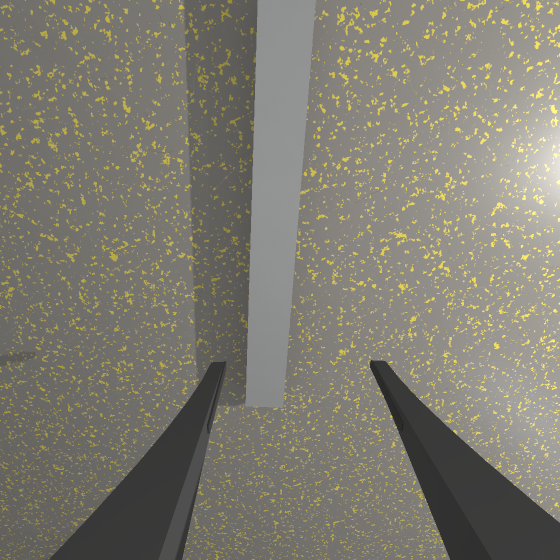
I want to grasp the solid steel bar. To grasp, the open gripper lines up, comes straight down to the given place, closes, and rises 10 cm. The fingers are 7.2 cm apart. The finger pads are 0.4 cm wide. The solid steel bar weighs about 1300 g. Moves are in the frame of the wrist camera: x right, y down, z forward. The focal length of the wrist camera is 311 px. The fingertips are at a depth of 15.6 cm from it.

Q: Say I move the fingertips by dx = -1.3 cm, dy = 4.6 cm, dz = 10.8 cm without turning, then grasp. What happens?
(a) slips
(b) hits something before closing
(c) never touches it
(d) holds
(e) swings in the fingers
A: e

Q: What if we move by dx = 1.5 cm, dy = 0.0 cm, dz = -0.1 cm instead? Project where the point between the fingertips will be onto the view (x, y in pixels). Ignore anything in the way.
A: (328, 364)

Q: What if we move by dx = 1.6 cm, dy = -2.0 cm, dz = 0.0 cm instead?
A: (330, 324)

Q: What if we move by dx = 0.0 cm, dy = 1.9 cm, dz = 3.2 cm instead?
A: (295, 380)

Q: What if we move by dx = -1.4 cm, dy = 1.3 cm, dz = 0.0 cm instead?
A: (269, 390)

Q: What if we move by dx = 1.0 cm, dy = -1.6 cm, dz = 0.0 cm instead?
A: (318, 331)

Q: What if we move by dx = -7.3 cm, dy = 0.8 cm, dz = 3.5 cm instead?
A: (176, 361)

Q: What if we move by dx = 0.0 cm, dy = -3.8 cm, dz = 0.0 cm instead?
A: (298, 287)
